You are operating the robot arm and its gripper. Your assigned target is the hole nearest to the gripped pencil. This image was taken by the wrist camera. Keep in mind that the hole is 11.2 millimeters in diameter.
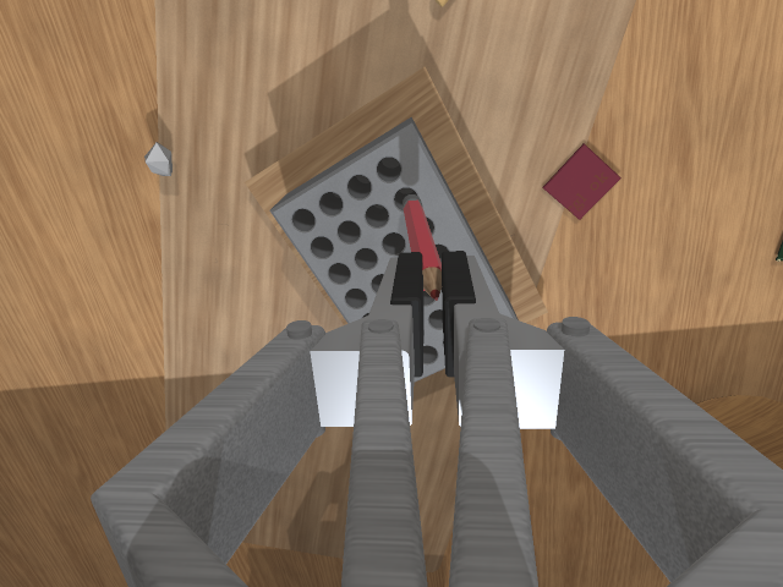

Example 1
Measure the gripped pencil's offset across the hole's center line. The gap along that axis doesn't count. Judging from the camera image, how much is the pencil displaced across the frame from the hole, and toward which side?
2.5 mm toward the right
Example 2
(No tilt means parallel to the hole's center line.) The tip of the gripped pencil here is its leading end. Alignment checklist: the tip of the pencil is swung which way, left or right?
left
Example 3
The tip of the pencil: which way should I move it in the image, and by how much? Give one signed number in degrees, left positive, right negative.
-3°
